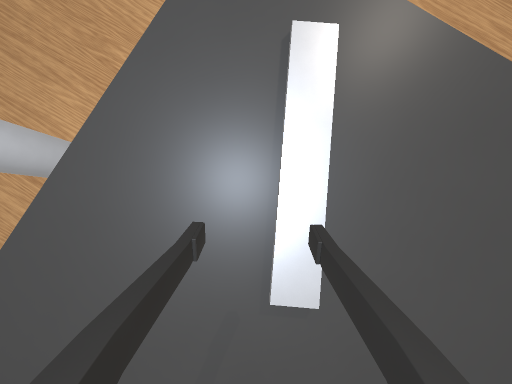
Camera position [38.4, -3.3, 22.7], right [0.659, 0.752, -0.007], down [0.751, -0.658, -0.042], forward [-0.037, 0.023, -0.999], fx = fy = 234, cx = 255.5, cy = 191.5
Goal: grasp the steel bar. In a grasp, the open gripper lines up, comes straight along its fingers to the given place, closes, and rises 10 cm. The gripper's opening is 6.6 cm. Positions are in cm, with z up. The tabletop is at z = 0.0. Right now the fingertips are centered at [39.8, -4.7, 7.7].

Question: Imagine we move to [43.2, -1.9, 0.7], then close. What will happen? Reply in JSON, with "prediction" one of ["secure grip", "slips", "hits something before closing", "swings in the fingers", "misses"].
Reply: {"prediction": "swings in the fingers"}

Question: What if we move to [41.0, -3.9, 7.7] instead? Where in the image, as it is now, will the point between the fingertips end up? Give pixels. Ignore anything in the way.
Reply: [278, 238]

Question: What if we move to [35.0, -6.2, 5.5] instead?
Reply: [197, 193]

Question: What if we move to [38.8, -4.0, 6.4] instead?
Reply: [254, 213]

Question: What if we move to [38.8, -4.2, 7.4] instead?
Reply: [252, 215]
